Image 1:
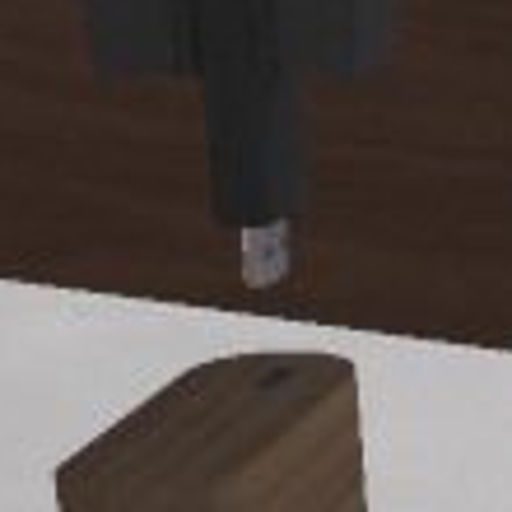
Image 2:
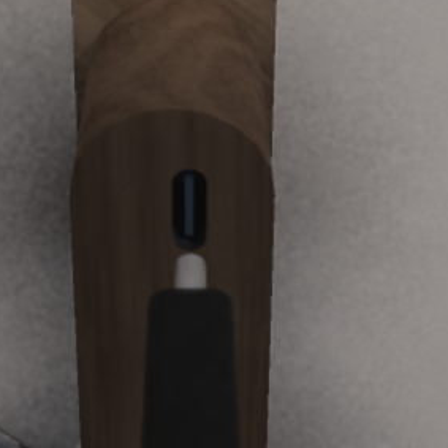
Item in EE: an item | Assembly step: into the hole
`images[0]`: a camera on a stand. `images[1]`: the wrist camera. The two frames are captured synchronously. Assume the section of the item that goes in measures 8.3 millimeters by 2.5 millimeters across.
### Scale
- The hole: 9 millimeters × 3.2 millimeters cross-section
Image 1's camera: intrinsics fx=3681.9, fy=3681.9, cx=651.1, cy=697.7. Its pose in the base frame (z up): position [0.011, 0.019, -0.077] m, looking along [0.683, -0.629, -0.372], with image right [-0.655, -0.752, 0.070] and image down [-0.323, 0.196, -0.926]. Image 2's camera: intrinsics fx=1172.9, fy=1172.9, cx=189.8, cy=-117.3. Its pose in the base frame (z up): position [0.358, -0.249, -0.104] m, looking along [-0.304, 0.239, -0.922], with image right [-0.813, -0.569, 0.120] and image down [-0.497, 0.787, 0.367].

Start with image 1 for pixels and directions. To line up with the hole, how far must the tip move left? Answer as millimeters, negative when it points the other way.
0
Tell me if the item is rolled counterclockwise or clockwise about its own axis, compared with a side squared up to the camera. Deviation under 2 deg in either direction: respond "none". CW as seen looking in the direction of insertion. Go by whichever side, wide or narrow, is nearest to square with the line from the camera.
clockwise
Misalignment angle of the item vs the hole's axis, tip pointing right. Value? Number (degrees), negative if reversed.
0
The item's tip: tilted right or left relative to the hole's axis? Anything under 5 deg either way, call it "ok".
ok
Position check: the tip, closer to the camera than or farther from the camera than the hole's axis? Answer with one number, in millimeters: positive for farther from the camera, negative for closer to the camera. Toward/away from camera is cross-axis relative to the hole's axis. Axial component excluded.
0
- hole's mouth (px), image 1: (276, 377)
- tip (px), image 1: (268, 279)
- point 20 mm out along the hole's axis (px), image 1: (260, 189)
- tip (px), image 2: (190, 292)
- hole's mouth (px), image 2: (189, 210)
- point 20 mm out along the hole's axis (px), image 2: (189, 377)
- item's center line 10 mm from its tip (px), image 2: (190, 385)
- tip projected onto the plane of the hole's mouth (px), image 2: (190, 212)
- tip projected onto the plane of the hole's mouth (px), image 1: (276, 378)
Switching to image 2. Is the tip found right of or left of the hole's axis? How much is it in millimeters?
0 mm
